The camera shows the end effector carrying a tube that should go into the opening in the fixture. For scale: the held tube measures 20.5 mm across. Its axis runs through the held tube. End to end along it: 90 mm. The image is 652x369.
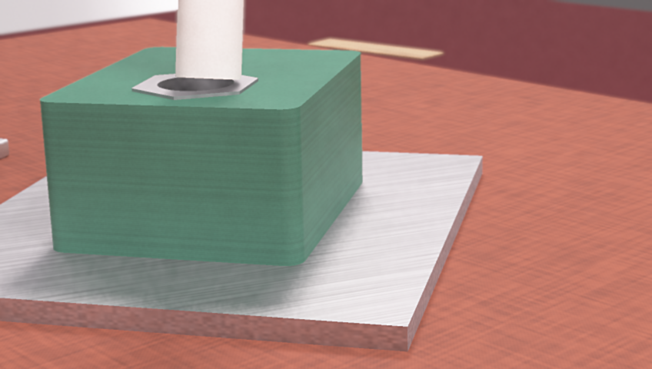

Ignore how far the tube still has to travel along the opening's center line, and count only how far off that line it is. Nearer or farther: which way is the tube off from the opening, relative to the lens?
Nearer
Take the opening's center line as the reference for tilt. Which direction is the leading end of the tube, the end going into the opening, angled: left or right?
left
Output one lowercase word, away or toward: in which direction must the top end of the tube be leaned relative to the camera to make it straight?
toward
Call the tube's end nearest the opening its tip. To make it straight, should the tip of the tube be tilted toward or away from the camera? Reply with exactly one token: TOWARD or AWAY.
AWAY
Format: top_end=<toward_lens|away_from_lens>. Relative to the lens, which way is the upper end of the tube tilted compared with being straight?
top_end=away_from_lens
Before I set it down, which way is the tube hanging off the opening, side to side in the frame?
Right
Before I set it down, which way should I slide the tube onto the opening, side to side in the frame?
Left
